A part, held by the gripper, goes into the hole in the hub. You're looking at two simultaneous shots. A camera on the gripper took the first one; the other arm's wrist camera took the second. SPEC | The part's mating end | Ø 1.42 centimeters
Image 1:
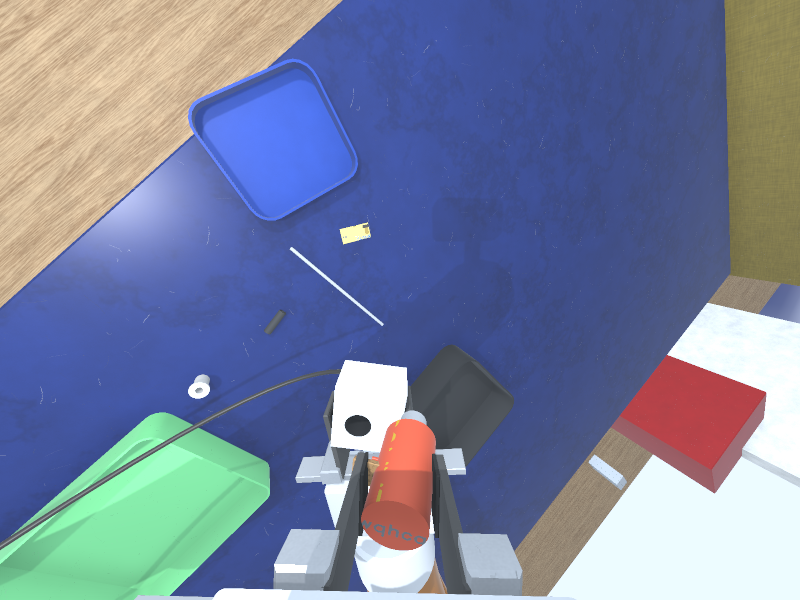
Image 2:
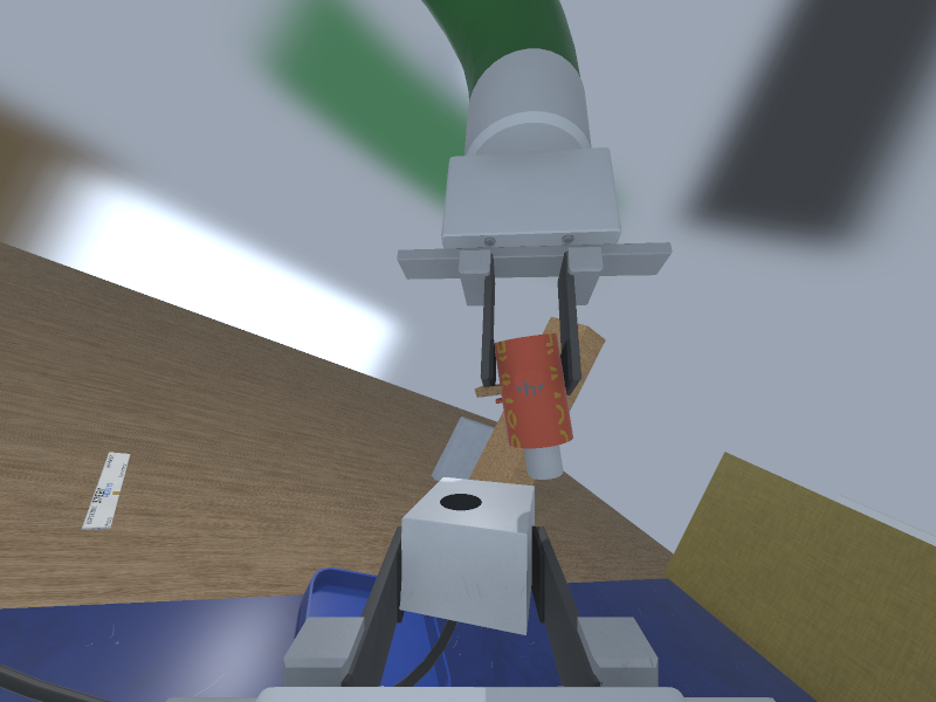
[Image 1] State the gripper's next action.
Tilt the part's tail end 9° right, pivoting on its tip. Move the part 31.4 mm left and 14.6 mm away from the camera. Then slide it straight in.
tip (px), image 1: [413, 420]
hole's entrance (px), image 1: [357, 425]
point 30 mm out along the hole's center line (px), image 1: [348, 471]
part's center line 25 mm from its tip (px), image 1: [406, 458]
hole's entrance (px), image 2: [460, 501]
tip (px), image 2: [545, 473]
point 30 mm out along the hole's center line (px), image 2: [462, 420]
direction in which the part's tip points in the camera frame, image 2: [0.14, 0.99, -0.07]
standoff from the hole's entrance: 8.2 mm
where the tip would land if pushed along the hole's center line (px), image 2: [545, 494]
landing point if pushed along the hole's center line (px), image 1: [413, 410]

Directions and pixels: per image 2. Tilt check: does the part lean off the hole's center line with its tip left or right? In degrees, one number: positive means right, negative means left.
9

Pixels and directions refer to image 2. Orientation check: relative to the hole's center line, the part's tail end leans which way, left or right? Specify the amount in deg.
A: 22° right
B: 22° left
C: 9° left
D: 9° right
C
